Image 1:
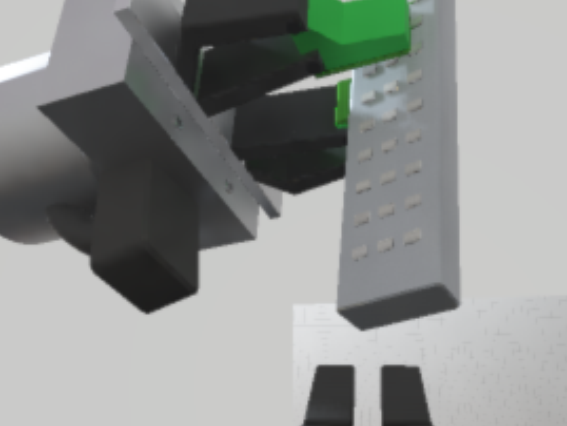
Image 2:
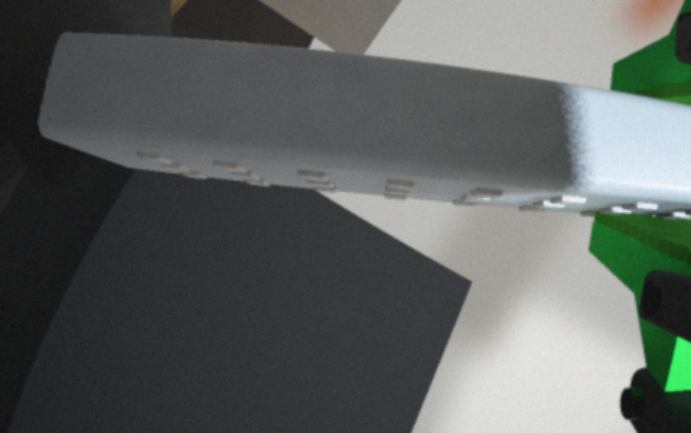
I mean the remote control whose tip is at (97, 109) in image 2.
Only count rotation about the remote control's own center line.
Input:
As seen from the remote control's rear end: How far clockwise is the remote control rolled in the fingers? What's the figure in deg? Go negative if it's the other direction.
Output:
12
